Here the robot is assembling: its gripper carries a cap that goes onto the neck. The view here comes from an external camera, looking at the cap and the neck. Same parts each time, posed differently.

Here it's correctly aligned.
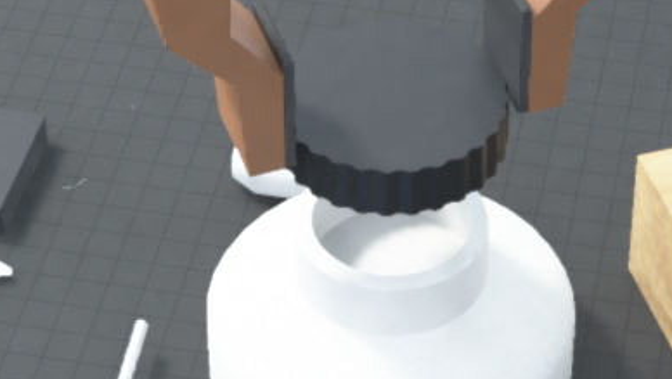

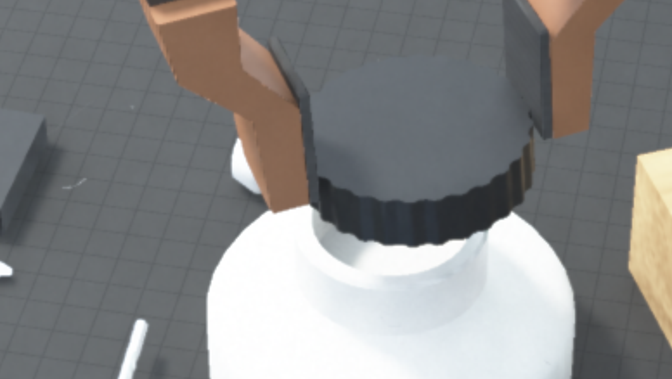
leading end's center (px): (417, 170)

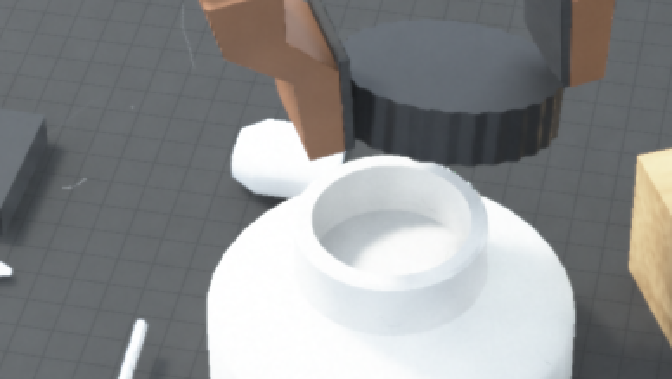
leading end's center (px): (444, 116)

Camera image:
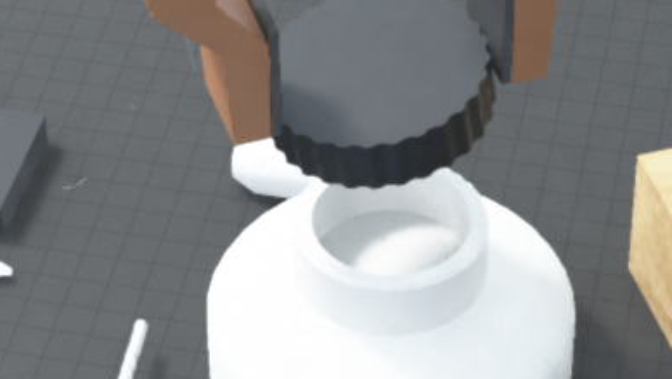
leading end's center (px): (380, 106)

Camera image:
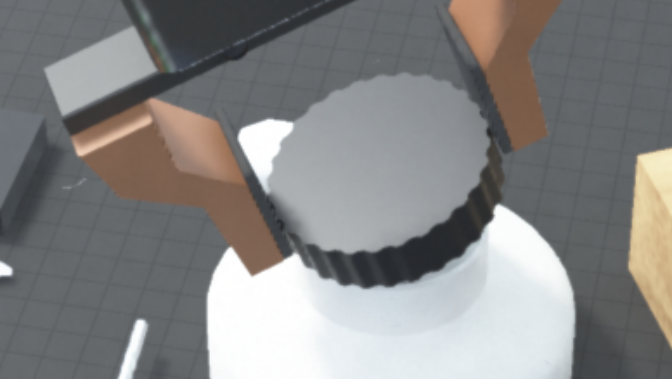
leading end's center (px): (393, 196)

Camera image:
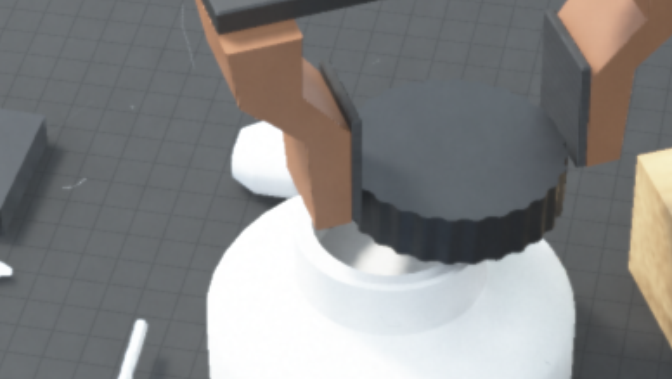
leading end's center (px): (451, 190)

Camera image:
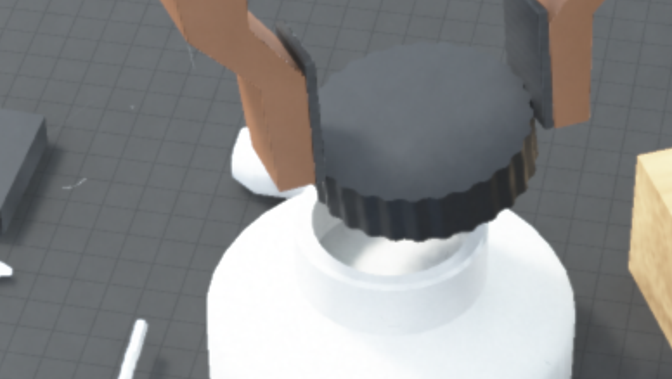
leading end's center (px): (423, 160)
